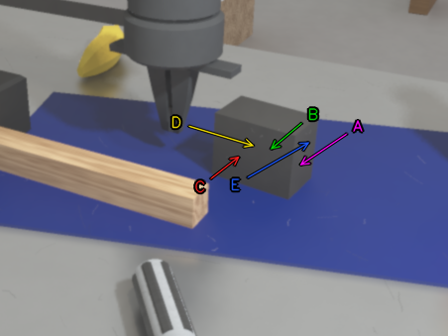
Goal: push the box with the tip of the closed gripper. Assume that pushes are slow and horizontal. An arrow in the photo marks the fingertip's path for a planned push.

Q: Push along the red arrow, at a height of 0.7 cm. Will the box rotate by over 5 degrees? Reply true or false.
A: true
